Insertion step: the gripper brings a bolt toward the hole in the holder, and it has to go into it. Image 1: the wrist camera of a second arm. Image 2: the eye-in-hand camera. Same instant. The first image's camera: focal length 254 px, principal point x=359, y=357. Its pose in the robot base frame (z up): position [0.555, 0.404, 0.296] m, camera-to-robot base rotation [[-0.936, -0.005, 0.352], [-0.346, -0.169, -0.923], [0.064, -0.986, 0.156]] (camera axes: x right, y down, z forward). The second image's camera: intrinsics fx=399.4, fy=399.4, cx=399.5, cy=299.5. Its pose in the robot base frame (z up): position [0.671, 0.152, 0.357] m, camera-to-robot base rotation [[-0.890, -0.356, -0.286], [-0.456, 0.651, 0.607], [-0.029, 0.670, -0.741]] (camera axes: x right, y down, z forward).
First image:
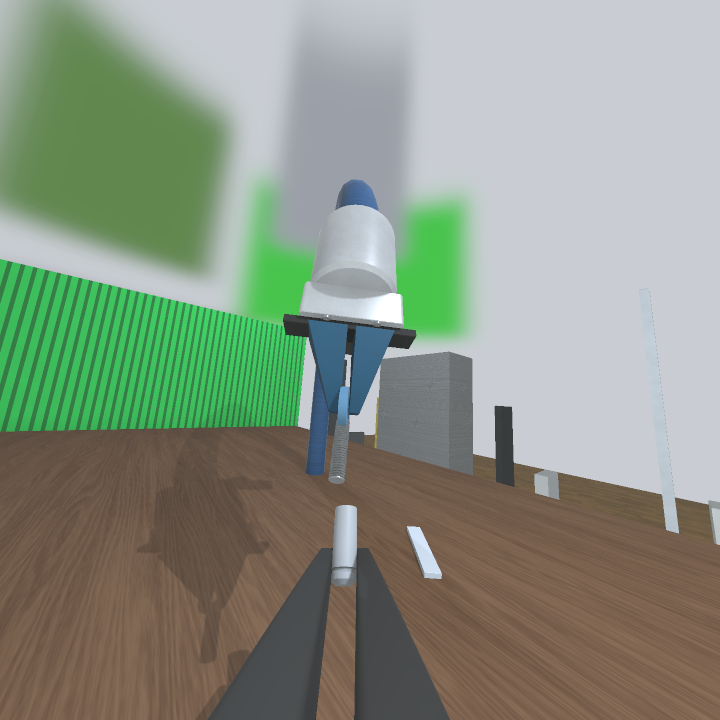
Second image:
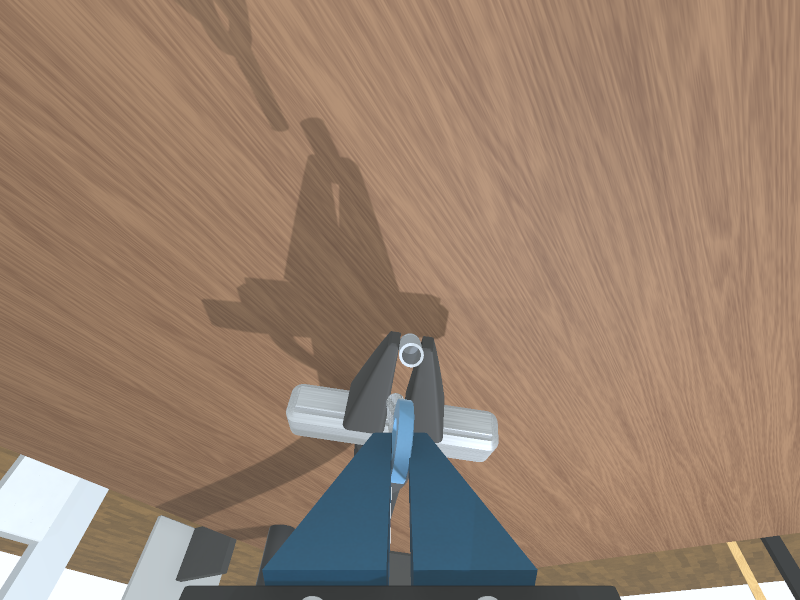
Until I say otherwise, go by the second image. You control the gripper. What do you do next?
Swing the bolt's rear end 3.0° left, pivoting on its tip. Move the bolt 8 mm right and 19 mm towards the camera. Then guide it straight in.

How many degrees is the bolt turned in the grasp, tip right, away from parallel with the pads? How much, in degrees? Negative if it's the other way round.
-2.9

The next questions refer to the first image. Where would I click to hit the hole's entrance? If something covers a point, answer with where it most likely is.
x=346, y=508

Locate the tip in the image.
x=336, y=480

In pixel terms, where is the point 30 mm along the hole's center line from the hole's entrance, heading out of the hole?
x=348, y=452

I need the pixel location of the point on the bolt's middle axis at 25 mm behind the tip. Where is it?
x=341, y=433

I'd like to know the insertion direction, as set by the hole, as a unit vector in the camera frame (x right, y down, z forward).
[0.00, 0.68, -0.73]

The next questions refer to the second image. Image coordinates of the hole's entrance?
x=411, y=355

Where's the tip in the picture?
x=395, y=401

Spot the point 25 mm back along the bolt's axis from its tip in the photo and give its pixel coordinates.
x=398, y=422

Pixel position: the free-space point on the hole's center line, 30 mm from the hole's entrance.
x=413, y=372

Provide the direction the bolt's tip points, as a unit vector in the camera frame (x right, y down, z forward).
[-0.05, -0.06, 1.00]

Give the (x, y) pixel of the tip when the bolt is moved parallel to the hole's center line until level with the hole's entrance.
x=395, y=397

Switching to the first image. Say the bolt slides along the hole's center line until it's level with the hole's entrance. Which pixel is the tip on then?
x=335, y=494
